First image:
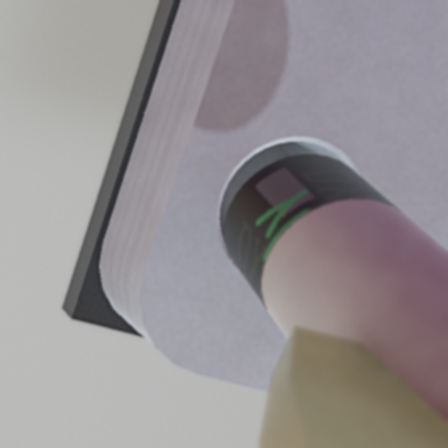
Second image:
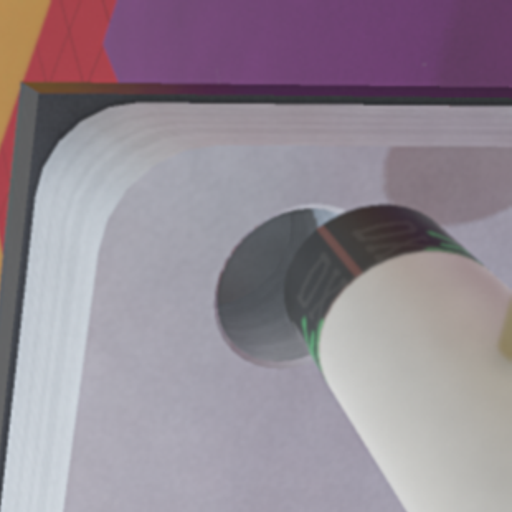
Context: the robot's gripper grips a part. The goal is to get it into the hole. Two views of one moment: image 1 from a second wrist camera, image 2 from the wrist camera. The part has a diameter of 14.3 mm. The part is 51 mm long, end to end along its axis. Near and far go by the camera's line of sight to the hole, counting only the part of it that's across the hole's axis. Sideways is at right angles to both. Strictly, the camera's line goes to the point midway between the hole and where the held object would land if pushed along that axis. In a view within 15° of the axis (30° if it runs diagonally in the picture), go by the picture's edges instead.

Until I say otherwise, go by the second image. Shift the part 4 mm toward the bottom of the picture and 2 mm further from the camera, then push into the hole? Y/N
No. Swing the part's rear end 8.5 degrees toward the top of the picture and 11.2 degrees further from the camera, pivoting on its leading end. Then make that move, and guide it straight in.
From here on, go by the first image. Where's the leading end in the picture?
(294, 219)
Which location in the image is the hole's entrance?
(290, 212)
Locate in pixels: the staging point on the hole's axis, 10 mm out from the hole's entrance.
(331, 226)
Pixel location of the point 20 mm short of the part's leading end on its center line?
(376, 310)
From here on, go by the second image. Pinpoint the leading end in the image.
(368, 282)
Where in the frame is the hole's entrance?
(297, 288)
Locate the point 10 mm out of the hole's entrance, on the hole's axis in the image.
(352, 326)
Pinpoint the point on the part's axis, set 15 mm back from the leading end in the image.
(426, 352)
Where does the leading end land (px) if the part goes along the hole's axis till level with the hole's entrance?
(304, 243)
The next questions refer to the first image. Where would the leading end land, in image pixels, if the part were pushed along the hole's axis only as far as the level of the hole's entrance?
(252, 204)
